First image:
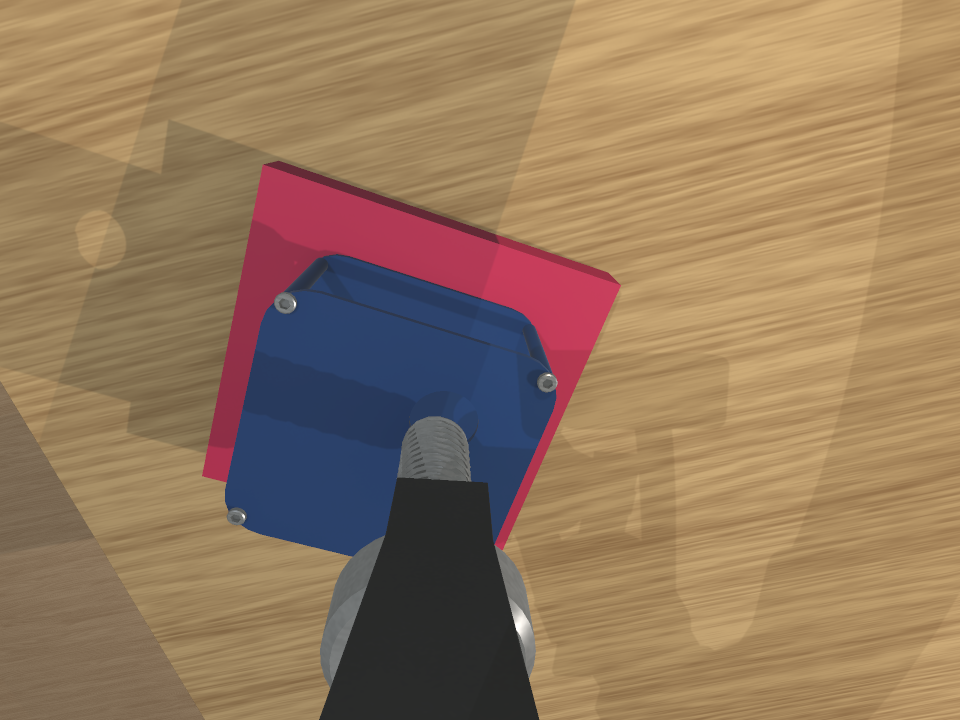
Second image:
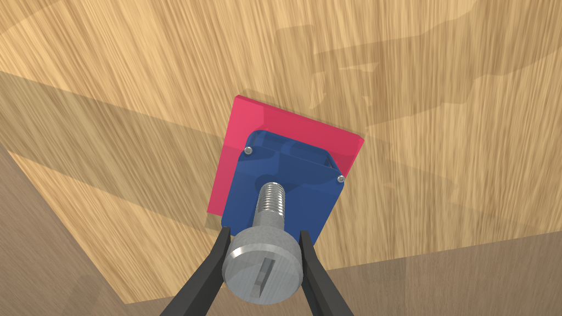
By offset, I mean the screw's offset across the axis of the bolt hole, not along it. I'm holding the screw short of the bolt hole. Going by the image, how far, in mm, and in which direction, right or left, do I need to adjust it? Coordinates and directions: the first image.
2 mm, right
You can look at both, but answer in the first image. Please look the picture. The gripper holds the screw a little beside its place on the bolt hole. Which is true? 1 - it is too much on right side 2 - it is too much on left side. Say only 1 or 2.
2
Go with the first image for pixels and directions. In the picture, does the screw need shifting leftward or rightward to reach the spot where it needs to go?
It needs shifting rightward.
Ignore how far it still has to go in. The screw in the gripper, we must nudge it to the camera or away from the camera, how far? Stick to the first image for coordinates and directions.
To the camera, 4 mm.
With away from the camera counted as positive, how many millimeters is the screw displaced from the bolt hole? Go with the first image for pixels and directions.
4 mm
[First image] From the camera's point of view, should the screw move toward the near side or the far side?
Toward the near side.
